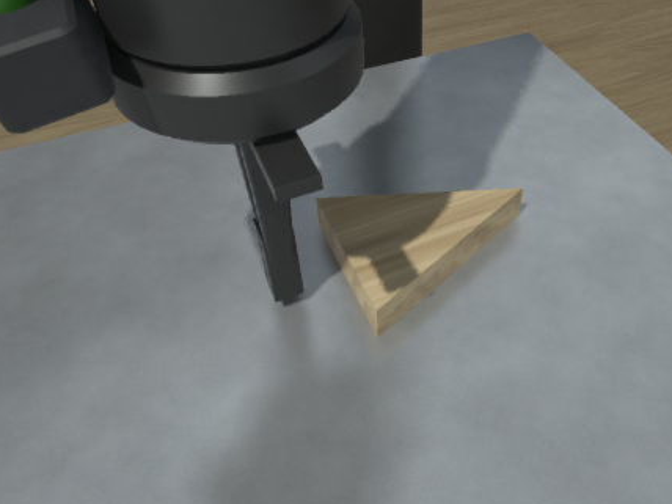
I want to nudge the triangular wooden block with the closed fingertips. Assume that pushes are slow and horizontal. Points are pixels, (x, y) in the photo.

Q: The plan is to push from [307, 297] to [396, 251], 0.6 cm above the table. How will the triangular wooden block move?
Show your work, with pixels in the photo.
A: In the photo, it goes mostly right.
The center of mass is at [408, 241]. Projected to the push's height, it's at [408, 246].
The push's line passes through the center of mass.
Pushing right, through the center of mass, slides it with almost no turn.
Answer: It slides along with almost no turn.
